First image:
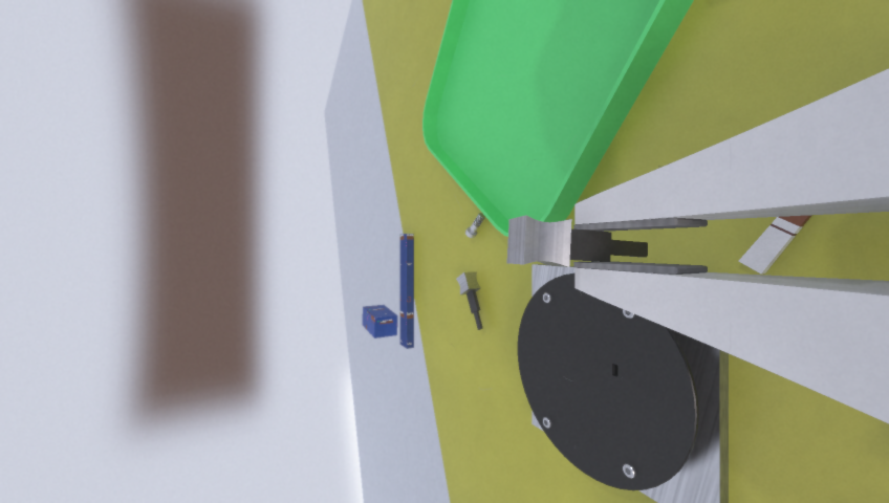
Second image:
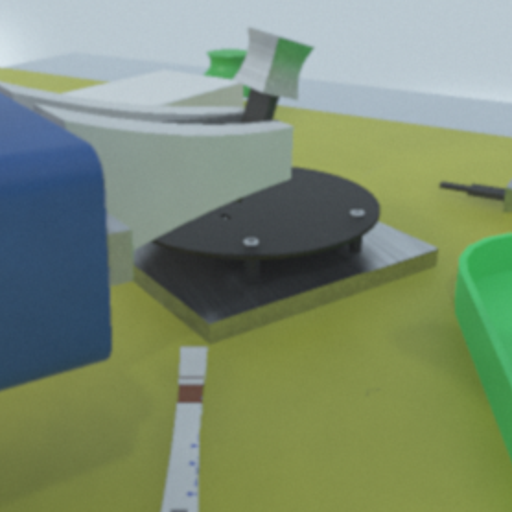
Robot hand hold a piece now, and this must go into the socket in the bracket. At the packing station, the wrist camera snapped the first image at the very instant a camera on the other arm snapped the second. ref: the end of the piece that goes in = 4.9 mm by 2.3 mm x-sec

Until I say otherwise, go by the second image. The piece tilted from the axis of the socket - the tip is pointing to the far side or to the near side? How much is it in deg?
6° to the near side

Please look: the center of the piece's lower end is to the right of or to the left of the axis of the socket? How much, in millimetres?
2.6 mm right

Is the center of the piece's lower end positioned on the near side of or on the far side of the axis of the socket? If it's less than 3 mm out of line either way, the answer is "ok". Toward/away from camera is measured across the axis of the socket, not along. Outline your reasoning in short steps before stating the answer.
The second image: tip at (233, 199), socket at (225, 216)
The first image: tip at (645, 249), socket at (614, 370)
Let g be the gap along the axis, d the offset away from the second image's camera, and s the offset to the right in the second image
s ≈ 2.6 mm
In the second image it looks 4.8 mm out along the axis: 0.93 g + 0.37 d = 4.8
In the first image it looks -31.8 mm across the axis (down is positive): 0.47 d - 0.88 s = -31.8
Solving: g = 30.1 mm, d = -62.8 mm
Final answer: Near side

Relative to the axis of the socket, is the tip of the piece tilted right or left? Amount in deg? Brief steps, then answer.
Tip at (233, 199)
30 mm back along its center line: (264, 94)
If it were straight, that would be at (231, 91)
The difference has a component of 32.8 px right
At about 3.77 px/mm, that's 32.8 / 3.77 = 8.7 mm
Its tail end leans asin(8.7 / 30) = 17° that way, so its tip points left
Final answer: 17° left
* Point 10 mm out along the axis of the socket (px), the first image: (600, 374)
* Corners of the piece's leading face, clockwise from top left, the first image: (642, 242), (648, 242), (647, 257), (642, 257)
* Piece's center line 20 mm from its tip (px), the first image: (591, 246)
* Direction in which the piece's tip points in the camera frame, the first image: [0.98, 0.06, 0.21]
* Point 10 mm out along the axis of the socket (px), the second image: (225, 190)
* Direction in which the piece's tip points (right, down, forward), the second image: [-0.28, 0.92, 0.28]
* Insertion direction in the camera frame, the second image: [0.00, 0.91, 0.41]
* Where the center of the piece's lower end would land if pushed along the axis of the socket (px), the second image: (235, 294)
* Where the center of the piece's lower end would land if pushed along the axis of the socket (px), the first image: (692, 249)
